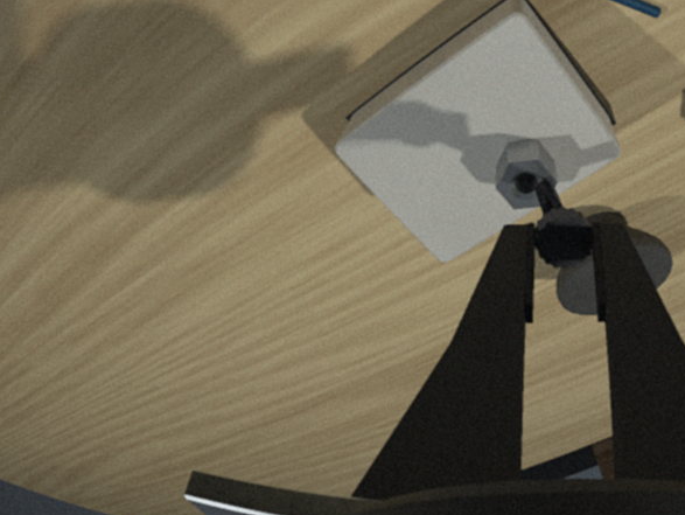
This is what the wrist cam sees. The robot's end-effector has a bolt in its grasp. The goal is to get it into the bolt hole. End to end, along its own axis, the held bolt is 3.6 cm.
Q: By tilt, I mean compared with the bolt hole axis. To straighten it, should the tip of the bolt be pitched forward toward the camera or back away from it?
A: The tip should be pitched forward toward the camera.

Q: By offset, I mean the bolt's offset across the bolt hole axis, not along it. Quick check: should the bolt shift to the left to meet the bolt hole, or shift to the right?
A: It should shift to the left.

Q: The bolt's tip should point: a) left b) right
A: b

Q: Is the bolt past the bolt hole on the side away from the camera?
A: Yes

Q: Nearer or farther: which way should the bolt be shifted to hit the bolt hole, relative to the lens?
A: Nearer

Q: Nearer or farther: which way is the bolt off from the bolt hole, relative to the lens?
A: Farther
